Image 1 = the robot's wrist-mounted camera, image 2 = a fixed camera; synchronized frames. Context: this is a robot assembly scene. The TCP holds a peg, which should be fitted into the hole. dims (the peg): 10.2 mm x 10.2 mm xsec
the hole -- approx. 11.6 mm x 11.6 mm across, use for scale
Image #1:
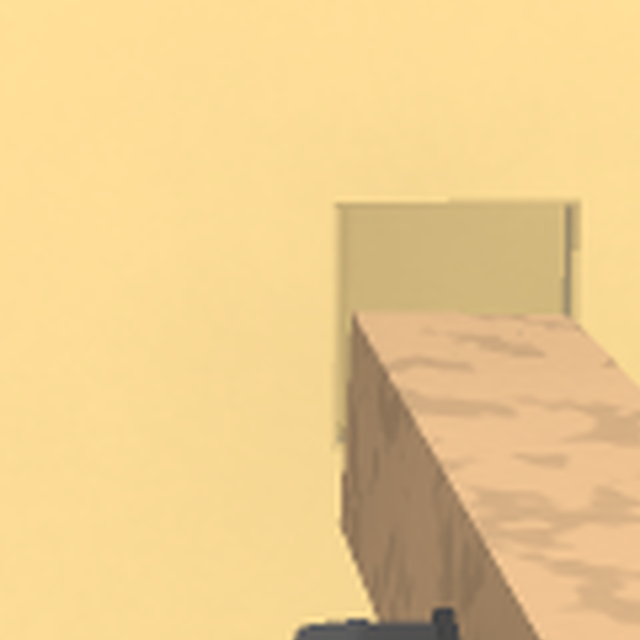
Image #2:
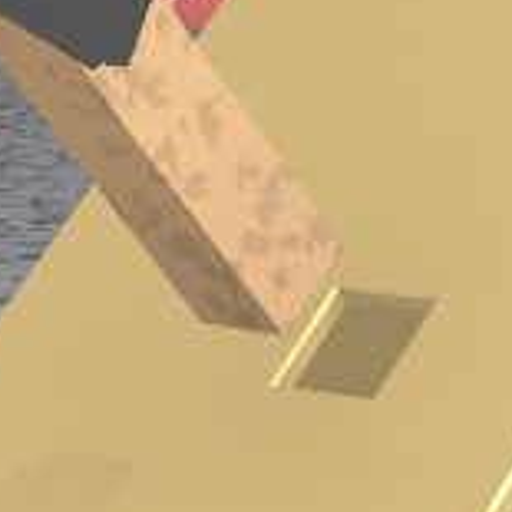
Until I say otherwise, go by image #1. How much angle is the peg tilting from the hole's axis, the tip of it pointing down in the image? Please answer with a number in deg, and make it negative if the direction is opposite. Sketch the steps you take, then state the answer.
Tip at (453, 420)
30 mm back along its center line: (570, 606)
If it were straight, that would be at (578, 587)
The difference has a component of 19.9 px down in the image
At about 26.39 px/mm, that's 19.9 / 26.39 = 0.8 mm
Its back end leans asin(0.8 / 30) = 2° that way, so its tip points up in the image
Answer: -2
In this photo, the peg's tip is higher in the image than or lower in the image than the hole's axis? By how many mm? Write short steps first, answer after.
Tip at (453, 420), hole at (455, 325)
Gap along the axis ≈ 9.9 mm
Pushed straight in, it lands at (423, 379)
Its miss has a component of 53.7 px down in the image
Scale that way ≈ 19.93 px/mm
Offset = 53.7 / 19.93 = 2.7 mm
Answer: Lower, 2.7 mm
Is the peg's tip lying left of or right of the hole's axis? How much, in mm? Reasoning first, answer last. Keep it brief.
Tip at (453, 420), hole at (455, 325)
Gap along the axis ≈ 9.9 mm
Pushed straight in, it lands at (423, 379)
Its miss has a component of 30.4 px left
Scale that way ≈ 19.9 px/mm
Offset = 30.4 / 19.9 = 1.5 mm
Answer: Left, 1.5 mm
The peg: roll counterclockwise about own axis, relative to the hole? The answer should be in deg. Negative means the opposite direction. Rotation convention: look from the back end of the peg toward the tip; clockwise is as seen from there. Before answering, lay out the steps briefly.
Across its tip, its midline runs from (353, 417) to (552, 422)
Matched to the hole, that would run from (353, 422) to (552, 418)
So it's rolled about 3° clockwise
Answer: -3
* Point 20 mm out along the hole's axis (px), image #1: (526, 405)
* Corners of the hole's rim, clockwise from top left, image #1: (340, 210), (574, 205), (566, 438), (337, 443)
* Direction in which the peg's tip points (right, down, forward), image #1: [-0.05, -0.34, 0.94]
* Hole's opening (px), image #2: (354, 340)
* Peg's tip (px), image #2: (274, 288)
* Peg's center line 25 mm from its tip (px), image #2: (130, 95)
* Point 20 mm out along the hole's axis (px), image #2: (248, 188)
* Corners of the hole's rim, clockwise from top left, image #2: (336, 287), (435, 297), (372, 396), (273, 383)
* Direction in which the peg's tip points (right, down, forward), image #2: [0.55, 0.66, 0.52]
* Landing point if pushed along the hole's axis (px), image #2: (326, 361)
